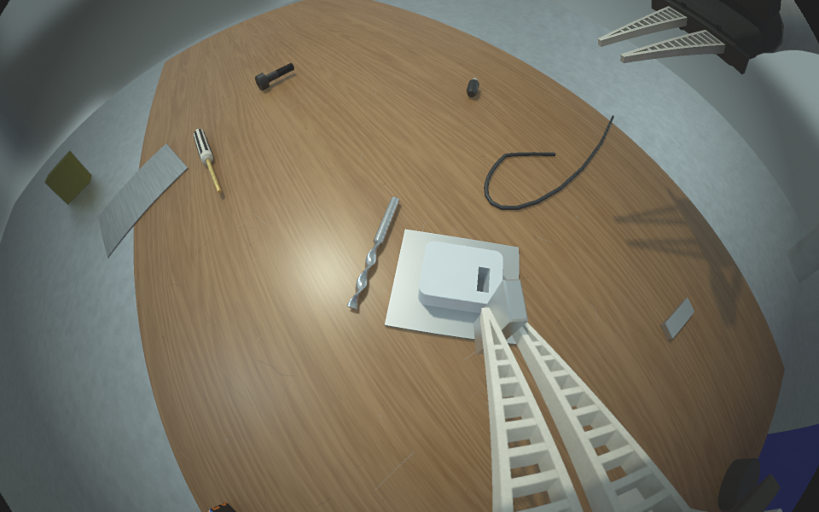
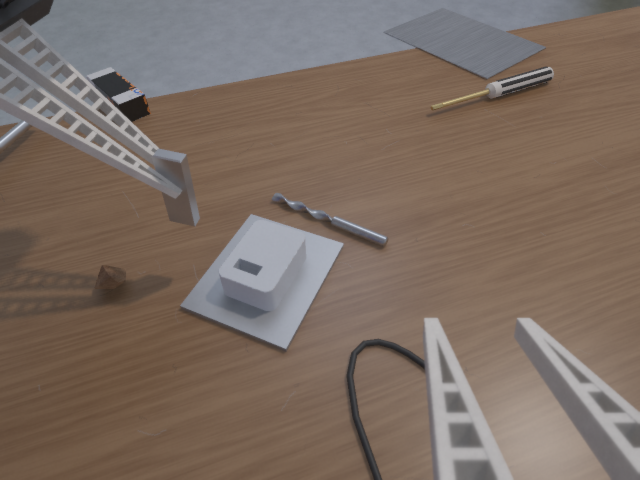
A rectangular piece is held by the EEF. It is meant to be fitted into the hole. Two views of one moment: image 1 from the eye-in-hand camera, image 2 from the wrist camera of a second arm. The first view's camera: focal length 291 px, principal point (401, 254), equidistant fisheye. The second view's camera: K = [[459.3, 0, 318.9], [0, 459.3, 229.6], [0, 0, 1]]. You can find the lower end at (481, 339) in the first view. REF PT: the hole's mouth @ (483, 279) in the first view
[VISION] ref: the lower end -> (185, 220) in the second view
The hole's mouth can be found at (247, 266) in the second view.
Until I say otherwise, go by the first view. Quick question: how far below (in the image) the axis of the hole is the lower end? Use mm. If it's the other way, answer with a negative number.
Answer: 37

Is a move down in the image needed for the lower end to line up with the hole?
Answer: No

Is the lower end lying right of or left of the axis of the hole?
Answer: Left

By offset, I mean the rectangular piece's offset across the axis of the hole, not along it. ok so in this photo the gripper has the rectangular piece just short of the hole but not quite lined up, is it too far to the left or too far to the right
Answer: too far to the left

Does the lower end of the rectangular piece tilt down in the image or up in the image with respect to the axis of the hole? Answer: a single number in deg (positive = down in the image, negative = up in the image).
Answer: 5

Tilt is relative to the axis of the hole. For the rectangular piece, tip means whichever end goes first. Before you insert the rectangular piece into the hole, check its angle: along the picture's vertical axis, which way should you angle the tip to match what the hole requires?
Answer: Up

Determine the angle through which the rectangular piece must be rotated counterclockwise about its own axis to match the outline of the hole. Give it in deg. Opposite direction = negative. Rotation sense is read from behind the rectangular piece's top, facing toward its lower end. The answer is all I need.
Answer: -11

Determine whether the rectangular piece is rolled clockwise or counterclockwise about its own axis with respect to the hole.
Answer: Counterclockwise

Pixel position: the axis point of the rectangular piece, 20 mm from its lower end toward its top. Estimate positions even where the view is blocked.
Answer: (493, 325)

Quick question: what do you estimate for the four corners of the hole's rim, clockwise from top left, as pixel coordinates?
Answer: (478, 266), (490, 268), (488, 292), (476, 291)

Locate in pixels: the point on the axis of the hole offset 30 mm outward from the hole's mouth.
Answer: (498, 254)

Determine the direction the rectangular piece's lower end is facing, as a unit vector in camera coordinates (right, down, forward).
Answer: [0.00, 0.53, 0.85]

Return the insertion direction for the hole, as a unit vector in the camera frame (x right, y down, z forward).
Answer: [0.02, 0.46, 0.89]

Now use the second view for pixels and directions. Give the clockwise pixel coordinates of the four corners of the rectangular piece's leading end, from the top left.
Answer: (175, 214), (198, 219), (194, 226), (171, 221)

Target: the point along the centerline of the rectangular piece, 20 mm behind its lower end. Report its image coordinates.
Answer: (178, 193)

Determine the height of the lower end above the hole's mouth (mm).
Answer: 18

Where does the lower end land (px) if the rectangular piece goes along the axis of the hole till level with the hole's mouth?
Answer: (192, 243)

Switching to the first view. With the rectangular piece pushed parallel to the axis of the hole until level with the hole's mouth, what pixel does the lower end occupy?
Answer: (472, 345)
